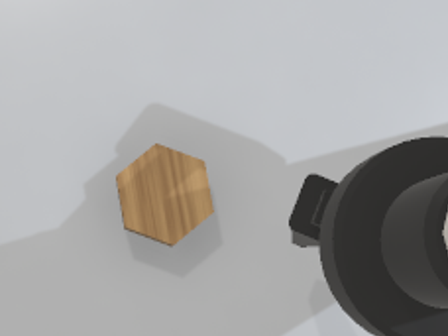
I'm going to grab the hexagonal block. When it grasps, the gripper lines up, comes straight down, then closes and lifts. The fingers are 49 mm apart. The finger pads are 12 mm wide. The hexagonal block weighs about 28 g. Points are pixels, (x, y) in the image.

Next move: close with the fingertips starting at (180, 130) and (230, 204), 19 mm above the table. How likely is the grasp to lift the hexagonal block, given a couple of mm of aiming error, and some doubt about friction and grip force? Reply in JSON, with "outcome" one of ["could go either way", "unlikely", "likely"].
{"outcome": "unlikely"}
